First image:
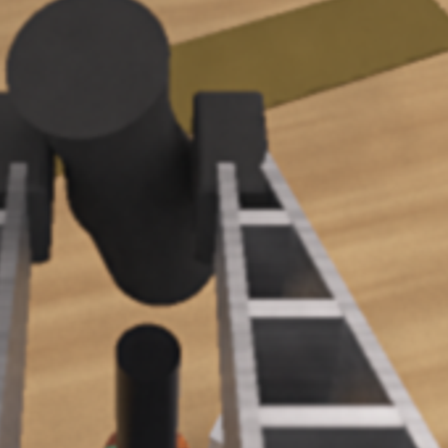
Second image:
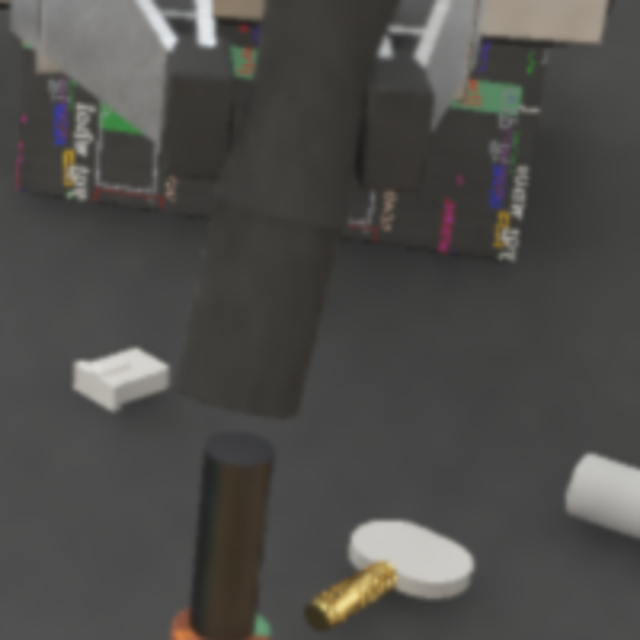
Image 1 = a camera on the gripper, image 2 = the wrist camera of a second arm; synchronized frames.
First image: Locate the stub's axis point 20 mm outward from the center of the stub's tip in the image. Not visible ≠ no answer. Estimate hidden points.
(149, 257)

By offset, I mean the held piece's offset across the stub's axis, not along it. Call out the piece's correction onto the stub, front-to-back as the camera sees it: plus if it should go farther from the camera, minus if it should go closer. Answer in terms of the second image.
+8 mm

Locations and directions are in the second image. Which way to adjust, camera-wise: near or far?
Far.

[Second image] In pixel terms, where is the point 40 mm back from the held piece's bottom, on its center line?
(314, 67)

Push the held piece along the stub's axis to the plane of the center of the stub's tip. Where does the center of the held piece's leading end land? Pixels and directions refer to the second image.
(227, 479)

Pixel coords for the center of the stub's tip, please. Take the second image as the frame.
(239, 448)

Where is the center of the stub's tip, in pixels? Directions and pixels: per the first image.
(148, 351)

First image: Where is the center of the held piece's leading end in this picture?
(162, 251)

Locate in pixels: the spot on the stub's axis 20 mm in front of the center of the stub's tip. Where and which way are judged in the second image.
(254, 302)

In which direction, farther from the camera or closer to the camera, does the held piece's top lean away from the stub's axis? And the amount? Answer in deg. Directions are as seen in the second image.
Farther, 18 degrees

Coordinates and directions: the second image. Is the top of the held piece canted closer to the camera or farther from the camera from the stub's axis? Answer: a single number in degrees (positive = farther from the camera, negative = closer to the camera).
18

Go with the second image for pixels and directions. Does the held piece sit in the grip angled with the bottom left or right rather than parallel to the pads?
Left

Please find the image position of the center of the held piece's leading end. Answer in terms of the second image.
(235, 401)

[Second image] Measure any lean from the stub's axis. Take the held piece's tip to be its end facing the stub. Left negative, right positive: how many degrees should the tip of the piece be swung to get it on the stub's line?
8°

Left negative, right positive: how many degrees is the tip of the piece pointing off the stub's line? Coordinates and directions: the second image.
-8°

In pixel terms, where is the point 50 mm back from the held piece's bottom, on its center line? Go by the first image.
(90, 71)

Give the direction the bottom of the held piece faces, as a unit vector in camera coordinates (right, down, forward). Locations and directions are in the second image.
[-0.23, 0.94, 0.24]

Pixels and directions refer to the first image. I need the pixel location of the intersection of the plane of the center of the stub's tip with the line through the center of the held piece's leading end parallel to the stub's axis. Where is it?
(161, 300)

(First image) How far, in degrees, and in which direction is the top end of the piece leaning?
9° to the left

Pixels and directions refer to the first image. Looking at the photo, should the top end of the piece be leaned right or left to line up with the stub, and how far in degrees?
Right, 9°
